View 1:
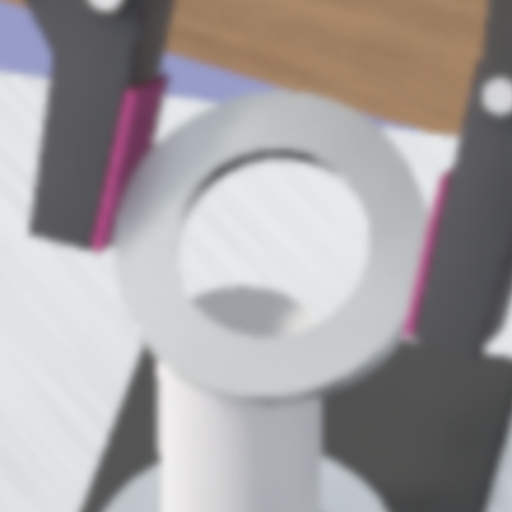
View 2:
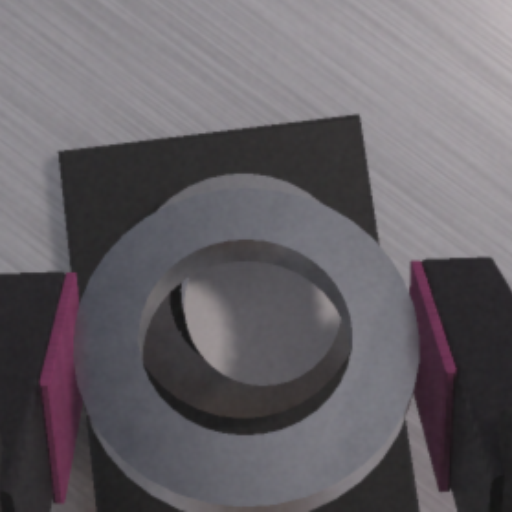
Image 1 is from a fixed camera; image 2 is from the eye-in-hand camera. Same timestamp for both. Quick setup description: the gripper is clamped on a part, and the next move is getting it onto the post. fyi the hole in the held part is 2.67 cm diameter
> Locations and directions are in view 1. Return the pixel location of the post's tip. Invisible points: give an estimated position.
(239, 340)

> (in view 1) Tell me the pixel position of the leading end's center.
(276, 253)

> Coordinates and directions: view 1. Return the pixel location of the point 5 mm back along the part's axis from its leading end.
(271, 243)

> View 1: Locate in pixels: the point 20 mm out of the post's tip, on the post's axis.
(238, 233)

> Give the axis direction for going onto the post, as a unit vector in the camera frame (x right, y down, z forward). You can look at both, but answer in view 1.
[-0.06, 0.81, 0.59]

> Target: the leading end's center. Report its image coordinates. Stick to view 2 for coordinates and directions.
(246, 351)

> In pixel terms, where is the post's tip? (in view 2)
(263, 304)

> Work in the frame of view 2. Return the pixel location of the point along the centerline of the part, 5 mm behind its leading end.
(245, 333)

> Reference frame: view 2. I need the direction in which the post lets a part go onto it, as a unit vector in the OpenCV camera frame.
[-0.05, 0.16, 0.99]

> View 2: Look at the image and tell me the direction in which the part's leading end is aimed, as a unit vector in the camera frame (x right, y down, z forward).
[0.03, 0.64, 0.76]

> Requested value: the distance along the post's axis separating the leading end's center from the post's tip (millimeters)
13

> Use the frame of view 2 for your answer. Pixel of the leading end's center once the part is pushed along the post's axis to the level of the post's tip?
(239, 343)

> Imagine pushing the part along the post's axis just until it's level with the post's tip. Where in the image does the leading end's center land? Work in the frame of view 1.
(276, 320)

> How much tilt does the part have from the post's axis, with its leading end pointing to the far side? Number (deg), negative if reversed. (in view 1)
30.4

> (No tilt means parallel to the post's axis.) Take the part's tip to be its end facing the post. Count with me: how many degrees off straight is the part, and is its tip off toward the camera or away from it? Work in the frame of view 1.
30.4 degrees, away from the camera.

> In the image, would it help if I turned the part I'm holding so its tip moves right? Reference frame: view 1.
No

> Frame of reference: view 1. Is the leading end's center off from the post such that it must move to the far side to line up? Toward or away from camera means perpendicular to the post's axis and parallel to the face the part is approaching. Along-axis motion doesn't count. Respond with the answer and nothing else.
no

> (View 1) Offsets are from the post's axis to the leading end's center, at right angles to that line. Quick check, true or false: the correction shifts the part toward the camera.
True

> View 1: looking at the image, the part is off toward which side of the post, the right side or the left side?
the right side

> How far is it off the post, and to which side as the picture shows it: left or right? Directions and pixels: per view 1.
5 mm to the right
